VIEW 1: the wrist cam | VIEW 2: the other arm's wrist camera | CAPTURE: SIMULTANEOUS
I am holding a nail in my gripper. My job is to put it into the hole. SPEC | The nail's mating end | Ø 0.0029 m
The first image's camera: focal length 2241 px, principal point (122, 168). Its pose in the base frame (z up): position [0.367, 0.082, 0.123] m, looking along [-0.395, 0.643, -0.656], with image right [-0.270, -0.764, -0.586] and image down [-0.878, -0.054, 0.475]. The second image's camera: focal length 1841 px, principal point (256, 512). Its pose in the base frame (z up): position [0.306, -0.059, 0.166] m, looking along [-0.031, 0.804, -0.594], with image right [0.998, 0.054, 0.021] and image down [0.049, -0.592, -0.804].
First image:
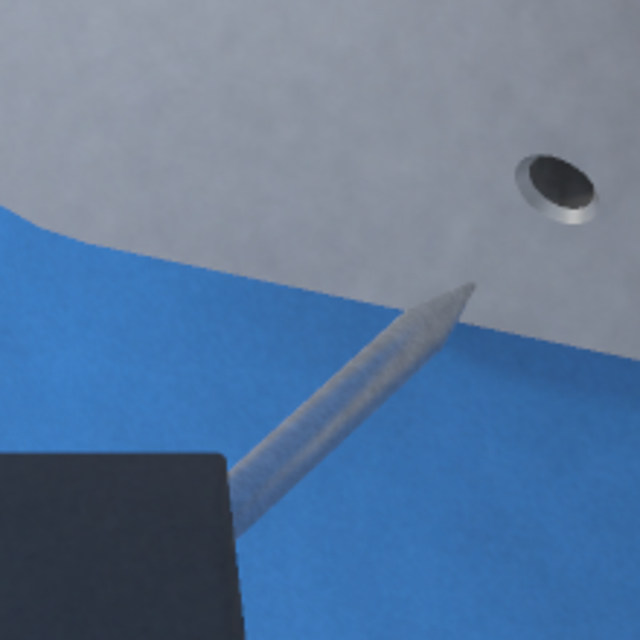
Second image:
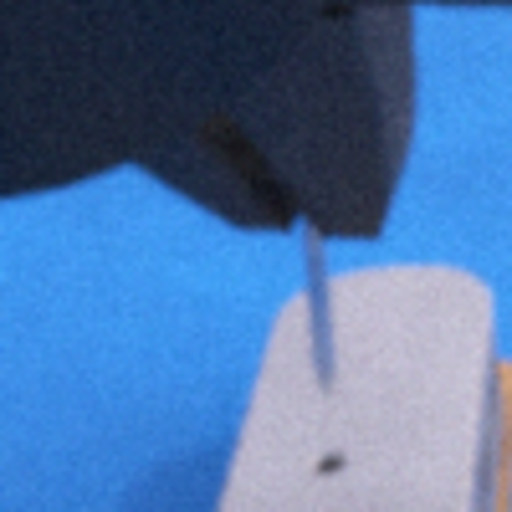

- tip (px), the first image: (473, 284)
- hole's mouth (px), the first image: (556, 189)
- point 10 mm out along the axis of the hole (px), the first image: (480, 306)
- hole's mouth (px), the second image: (328, 462)
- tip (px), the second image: (327, 399)
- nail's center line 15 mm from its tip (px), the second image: (318, 290)
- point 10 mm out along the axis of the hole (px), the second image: (316, 400)
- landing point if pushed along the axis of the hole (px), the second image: (340, 460)
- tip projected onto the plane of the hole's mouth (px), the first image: (549, 169)

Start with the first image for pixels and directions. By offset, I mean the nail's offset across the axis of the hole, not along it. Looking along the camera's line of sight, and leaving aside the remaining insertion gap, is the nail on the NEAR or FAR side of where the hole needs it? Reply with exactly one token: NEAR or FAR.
NEAR

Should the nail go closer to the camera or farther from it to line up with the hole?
Farther

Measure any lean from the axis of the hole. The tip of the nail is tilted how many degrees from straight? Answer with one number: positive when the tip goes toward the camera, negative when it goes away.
+4°

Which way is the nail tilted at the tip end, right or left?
Right

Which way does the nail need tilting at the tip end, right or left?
Left
